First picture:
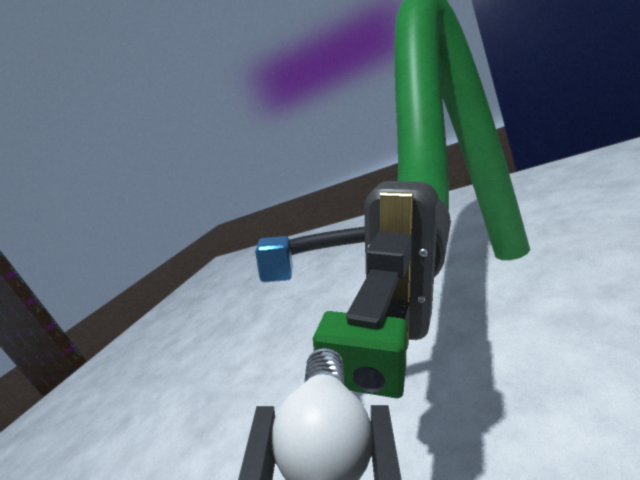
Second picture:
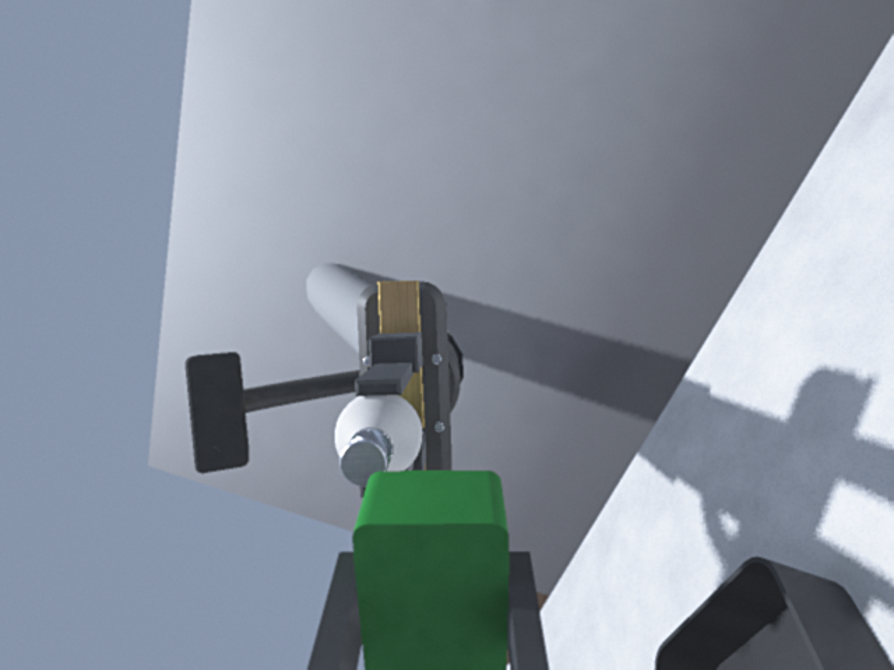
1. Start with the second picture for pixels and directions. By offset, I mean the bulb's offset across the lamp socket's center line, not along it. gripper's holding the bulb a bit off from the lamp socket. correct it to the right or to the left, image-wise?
to the right
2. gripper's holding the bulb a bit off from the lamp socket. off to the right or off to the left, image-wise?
to the left
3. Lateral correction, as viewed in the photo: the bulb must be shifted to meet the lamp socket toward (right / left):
Right
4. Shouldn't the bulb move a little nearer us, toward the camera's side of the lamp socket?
No
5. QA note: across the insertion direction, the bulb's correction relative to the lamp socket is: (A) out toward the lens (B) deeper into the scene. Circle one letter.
B
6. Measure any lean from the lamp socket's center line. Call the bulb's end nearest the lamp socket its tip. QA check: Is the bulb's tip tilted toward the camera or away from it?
The tip is tilted 14° toward the camera.
